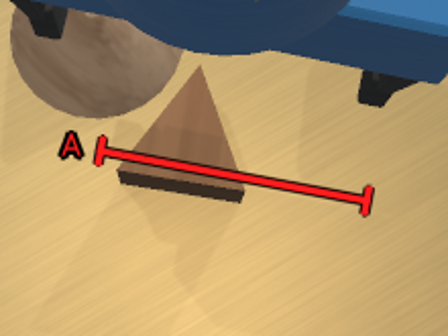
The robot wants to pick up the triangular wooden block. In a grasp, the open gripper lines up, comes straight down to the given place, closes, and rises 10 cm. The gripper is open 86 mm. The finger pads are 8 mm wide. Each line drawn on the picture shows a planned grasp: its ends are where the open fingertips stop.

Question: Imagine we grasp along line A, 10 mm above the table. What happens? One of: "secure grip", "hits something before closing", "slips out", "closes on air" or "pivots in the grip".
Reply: secure grip
